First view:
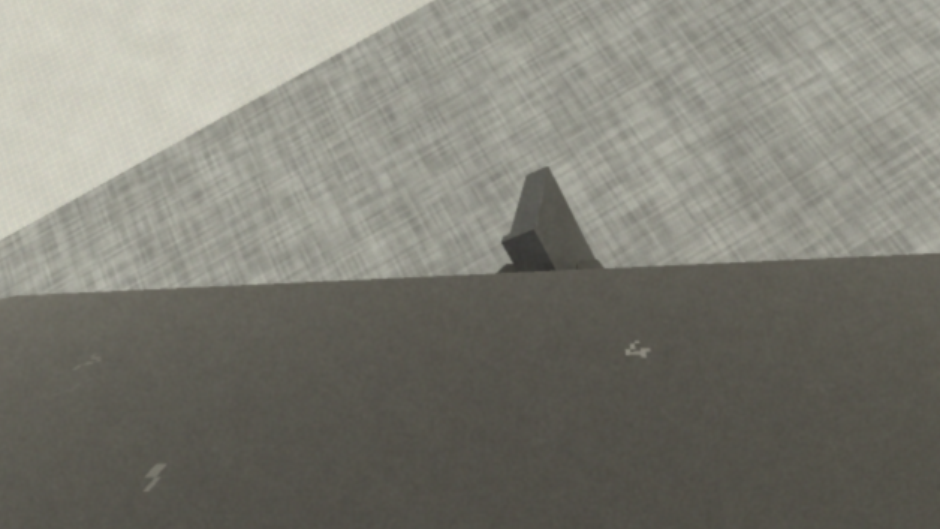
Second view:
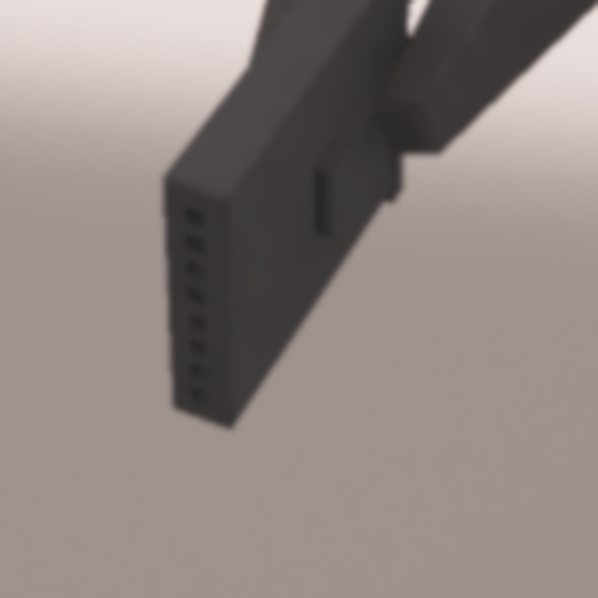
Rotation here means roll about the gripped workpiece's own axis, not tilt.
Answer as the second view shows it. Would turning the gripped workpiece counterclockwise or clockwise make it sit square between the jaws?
counterclockwise
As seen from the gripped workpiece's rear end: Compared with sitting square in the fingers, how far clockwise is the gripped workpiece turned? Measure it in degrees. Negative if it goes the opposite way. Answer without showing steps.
-21
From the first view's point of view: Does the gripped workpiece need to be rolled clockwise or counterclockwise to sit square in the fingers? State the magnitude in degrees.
clockwise, 21°
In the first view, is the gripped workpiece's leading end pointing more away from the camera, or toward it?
away
